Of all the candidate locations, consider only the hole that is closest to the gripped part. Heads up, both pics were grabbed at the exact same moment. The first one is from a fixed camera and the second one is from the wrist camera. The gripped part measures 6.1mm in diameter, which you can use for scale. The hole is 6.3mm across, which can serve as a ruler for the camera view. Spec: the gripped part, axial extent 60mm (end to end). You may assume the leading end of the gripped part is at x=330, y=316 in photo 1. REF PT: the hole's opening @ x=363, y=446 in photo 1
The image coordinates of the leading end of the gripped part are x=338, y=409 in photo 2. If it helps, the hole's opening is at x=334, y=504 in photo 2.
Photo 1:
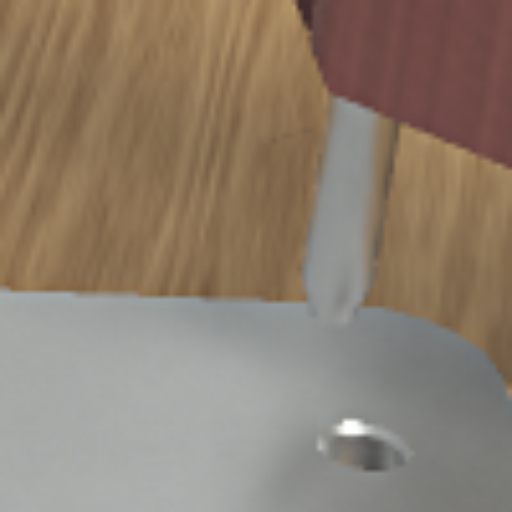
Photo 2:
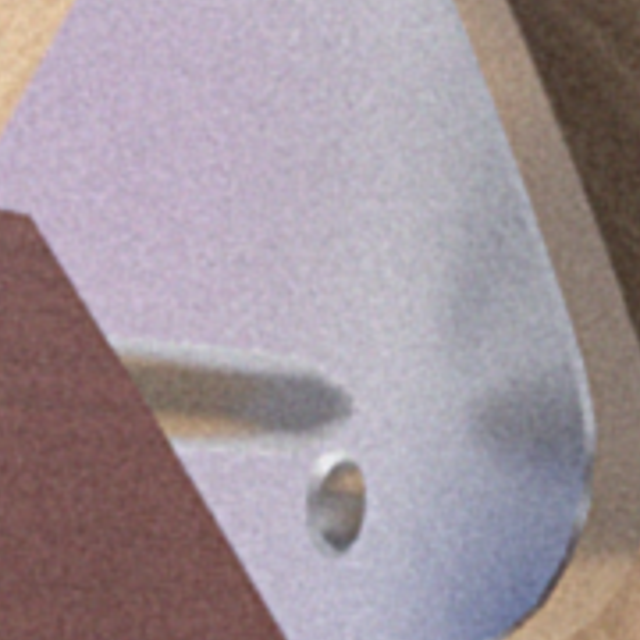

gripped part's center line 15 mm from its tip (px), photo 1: x=358, y=148
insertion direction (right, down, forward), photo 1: [-0.15, 0.93, 0.35]
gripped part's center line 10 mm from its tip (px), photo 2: x=197, y=397
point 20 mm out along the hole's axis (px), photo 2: x=70, y=490
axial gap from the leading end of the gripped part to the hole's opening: 6.1 mm
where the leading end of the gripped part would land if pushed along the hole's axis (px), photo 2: x=416, y=414
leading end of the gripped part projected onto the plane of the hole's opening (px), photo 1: x=320, y=382

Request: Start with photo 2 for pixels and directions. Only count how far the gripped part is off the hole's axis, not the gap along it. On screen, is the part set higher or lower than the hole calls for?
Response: higher

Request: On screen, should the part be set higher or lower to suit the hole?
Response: lower

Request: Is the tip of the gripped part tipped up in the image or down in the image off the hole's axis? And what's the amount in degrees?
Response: 0°

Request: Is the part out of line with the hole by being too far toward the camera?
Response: Yes

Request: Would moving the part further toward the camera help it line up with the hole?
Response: No

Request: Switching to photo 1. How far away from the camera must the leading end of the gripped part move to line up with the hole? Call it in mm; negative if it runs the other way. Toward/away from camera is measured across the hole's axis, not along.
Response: -9.6
